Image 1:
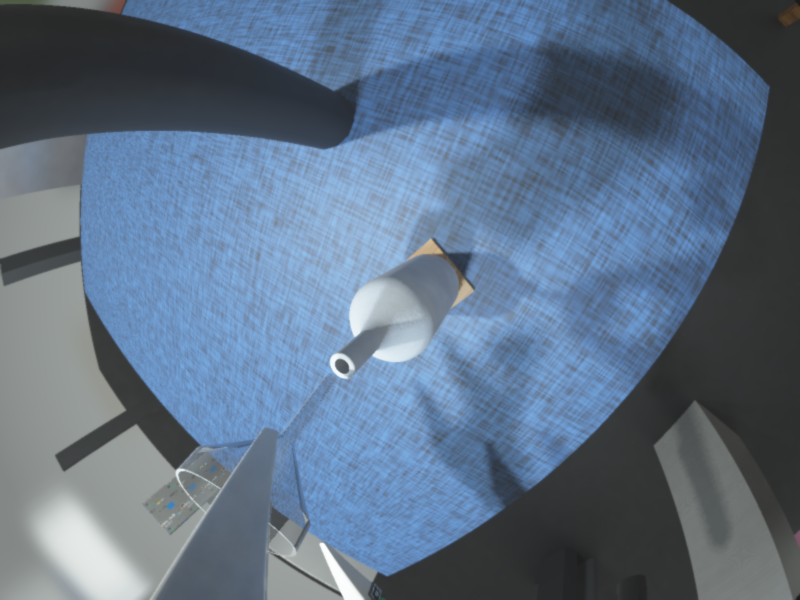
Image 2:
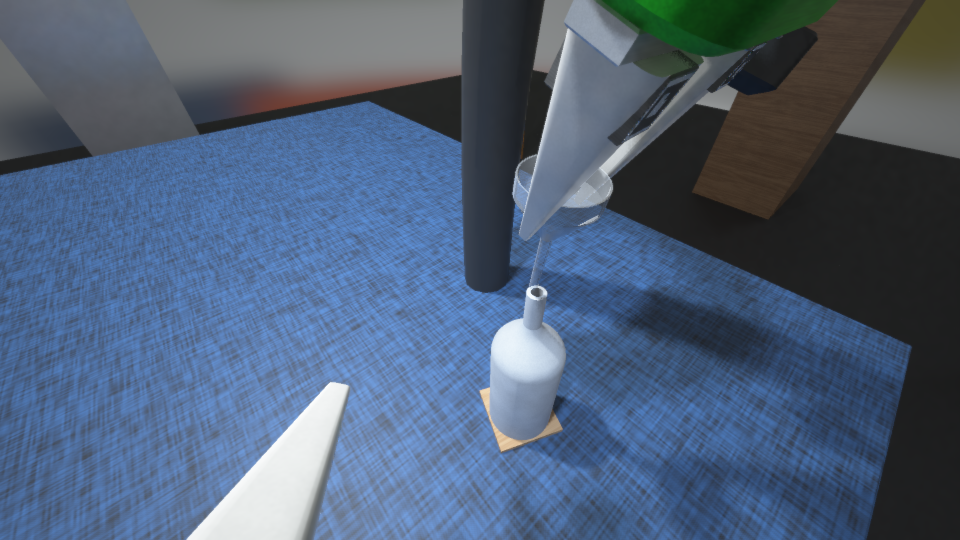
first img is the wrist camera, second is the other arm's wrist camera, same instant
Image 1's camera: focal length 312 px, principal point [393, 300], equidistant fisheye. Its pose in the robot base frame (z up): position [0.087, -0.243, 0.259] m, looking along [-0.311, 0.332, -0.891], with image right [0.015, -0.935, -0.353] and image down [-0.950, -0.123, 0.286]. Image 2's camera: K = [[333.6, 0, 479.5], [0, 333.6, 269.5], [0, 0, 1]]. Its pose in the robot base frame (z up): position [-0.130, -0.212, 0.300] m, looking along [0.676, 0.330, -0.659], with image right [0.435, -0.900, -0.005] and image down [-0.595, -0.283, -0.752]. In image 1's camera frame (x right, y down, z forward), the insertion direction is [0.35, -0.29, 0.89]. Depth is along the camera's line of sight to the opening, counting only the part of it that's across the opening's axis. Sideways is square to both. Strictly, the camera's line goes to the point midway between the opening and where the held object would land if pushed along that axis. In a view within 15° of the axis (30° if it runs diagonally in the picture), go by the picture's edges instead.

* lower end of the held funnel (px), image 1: [330, 377]
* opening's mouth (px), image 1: [341, 366]
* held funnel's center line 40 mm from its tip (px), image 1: [285, 441]
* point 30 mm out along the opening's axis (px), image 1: [303, 402]
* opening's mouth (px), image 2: [537, 292]
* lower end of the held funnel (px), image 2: [533, 286]
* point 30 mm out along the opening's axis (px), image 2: [542, 254]
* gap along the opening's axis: 7 mm
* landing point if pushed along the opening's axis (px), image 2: [532, 294]
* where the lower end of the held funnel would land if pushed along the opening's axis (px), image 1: [338, 370]
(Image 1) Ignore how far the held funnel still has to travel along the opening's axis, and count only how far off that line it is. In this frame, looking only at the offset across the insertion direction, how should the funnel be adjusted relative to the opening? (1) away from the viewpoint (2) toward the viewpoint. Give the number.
2
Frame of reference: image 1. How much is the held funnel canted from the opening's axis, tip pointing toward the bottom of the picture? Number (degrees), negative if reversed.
-8
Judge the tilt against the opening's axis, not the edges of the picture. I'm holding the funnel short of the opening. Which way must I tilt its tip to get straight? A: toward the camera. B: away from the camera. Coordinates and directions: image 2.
A
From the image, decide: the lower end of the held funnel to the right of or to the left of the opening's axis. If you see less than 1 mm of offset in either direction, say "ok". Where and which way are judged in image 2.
left
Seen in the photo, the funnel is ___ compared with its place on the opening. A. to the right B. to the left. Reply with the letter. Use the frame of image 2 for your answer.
B
